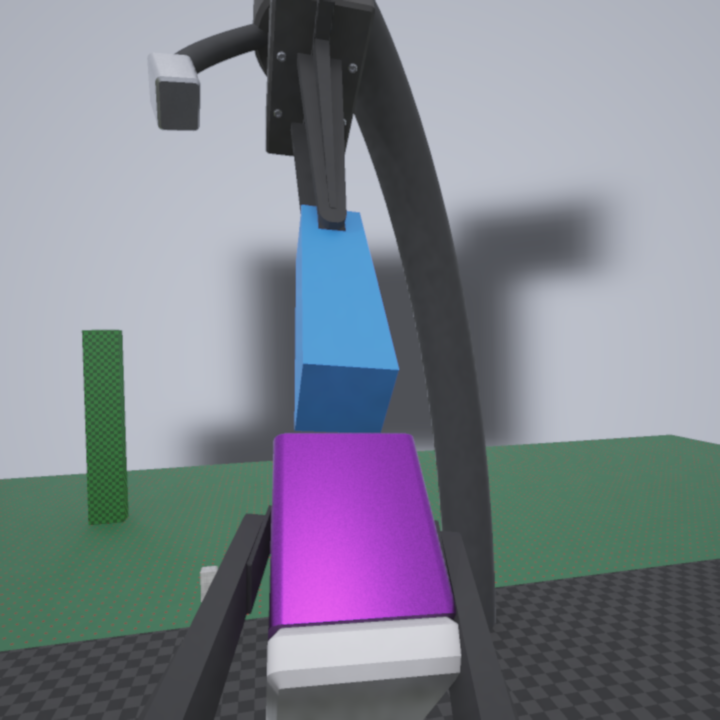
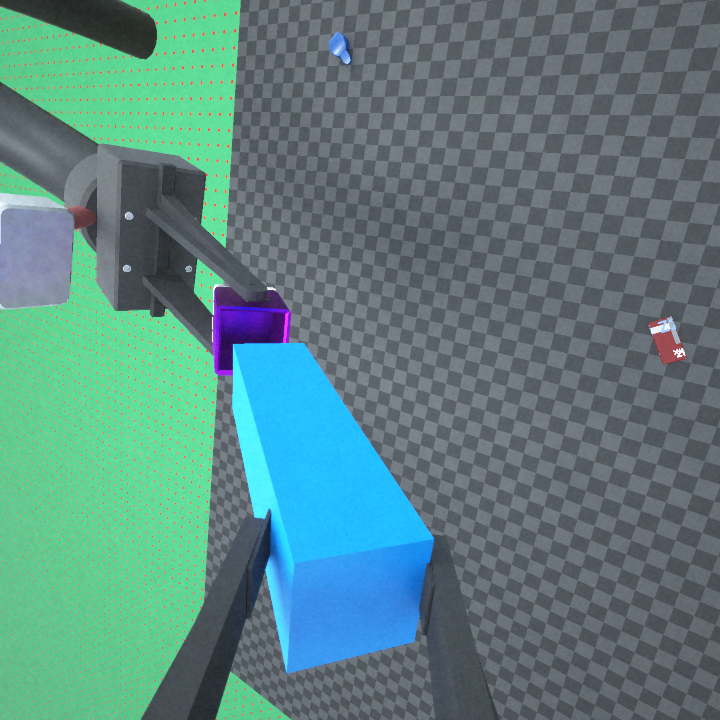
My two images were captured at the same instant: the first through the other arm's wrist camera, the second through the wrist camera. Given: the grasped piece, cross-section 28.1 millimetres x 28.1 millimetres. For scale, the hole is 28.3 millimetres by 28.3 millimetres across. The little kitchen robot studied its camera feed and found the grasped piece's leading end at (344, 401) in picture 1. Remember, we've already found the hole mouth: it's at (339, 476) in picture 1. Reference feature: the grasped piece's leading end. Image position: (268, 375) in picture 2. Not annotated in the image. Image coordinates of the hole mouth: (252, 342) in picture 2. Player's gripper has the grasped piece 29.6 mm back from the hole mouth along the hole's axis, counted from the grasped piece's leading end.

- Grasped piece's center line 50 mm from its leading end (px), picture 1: (335, 310)
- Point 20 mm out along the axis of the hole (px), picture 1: (333, 417)
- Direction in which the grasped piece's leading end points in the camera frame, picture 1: [0.10, 0.63, -0.77]
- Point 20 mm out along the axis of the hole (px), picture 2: (257, 357)
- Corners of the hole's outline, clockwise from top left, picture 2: (222, 310), (286, 314), (281, 371), (219, 370)
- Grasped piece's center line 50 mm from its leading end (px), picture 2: (292, 437)
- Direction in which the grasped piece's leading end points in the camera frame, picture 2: [-0.32, -0.36, 0.87]
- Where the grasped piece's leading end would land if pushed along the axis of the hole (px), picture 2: (260, 351)
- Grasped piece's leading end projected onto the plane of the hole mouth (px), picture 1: (354, 484)
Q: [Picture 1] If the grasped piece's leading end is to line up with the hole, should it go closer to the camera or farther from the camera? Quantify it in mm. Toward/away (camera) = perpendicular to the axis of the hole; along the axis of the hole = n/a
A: Closer, 4 mm
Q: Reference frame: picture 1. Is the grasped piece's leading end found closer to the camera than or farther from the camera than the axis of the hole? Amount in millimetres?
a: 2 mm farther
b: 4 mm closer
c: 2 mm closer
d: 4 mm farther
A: d
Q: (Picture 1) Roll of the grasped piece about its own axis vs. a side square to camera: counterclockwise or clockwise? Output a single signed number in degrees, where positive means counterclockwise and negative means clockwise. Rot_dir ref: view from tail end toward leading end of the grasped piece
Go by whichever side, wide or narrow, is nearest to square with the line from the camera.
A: 13
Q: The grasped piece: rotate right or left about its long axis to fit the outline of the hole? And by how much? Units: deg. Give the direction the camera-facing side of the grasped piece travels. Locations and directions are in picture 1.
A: Left, 2°
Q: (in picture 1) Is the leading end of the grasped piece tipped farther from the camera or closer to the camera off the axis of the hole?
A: Closer
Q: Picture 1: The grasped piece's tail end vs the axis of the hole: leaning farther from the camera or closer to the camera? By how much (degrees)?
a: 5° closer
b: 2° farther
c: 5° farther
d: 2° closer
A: b
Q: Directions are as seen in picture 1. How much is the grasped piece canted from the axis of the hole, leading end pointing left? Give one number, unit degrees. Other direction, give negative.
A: 1
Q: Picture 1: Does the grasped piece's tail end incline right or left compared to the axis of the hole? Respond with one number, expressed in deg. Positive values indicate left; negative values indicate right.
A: -1
